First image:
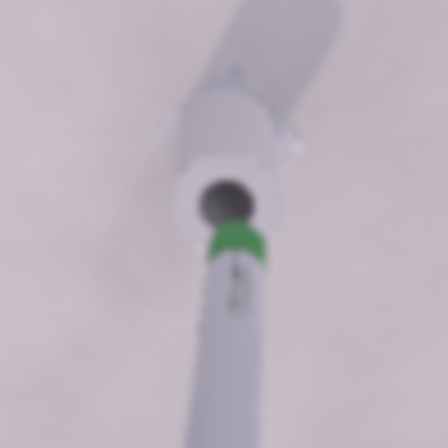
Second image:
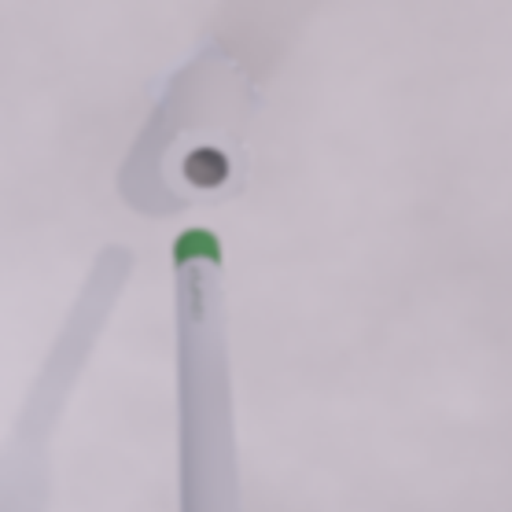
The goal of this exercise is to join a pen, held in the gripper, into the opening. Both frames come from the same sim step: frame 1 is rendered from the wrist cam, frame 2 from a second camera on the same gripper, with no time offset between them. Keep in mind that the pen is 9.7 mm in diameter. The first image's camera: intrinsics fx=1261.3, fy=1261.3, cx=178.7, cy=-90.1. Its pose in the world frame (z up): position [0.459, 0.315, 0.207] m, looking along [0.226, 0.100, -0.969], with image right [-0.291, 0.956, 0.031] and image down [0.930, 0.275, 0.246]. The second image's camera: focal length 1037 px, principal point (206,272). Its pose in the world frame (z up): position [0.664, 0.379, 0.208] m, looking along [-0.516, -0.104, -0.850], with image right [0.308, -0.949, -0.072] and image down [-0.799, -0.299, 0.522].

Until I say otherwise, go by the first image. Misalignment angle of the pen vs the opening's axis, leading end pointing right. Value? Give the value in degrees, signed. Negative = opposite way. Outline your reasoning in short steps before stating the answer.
Leading end at (237,246)
50 mm back along its center line: (224,423)
If it were straight, that would be at (246,423)
The difference has a component of 22.5 px left
At about 7.95 px/mm, that's 22.5 / 7.95 = 2.8 mm
Its tail end leans asin(2.8 / 50) = 3° that way, so its leading end points right
Final answer: +3
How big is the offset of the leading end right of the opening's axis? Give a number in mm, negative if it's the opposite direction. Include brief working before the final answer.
Leading end at (237,246), opening at (226,206)
Gap along the axis ≈ 25.5 mm
Pushed straight in, it lands at (234,184)
Its miss has a component of 8.7 px right
Scale that way ≈ 5.41 px/mm
Offset = 8.7 / 5.41 = 1.6 mm
Final answer: +1.6
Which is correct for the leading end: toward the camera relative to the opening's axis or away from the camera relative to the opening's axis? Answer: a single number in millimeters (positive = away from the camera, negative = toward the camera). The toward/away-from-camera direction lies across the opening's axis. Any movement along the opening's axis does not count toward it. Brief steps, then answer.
The first image: leading end at (237,246), opening at (226,206)
The second image: leading end at (196,244), opening at (206,168)
Let g be the gap along the axis, d the offset away from the first image's camera, and s the offset to the right in the first image
s ≈ 1.6 mm
In the first image it looks 6.5 mm out along the axis: 0.4 g + 0.92 d - 0.01 s = 6.5
In the second image it looks 16.2 mm out along the axis: 0.49 g - 0.87 d + 0.06 s = 16.2
Solving: g = 25.6 mm, d = -4.1 mm
Final answer: -4.1
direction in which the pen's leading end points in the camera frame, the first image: [0.08, -0.18, 0.98]
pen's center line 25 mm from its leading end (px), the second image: (200,317)
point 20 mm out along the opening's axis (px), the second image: (204,214)
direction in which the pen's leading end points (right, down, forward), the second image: [-0.04, -0.58, 0.82]
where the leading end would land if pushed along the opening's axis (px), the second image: (199,183)
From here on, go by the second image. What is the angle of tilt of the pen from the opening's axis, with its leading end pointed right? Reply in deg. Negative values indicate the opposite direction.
-3
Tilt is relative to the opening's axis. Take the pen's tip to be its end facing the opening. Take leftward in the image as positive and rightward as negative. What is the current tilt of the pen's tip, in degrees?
3°
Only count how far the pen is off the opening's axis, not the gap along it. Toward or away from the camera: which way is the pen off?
Away from the camera
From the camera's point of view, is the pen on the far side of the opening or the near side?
The far side
